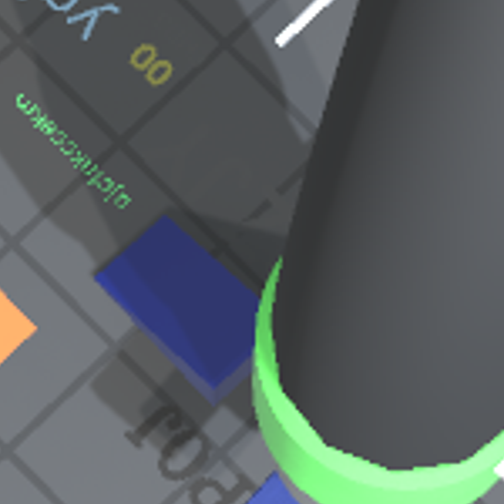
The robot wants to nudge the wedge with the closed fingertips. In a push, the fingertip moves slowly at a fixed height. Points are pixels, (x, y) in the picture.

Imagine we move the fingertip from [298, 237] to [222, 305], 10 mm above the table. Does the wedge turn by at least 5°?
No
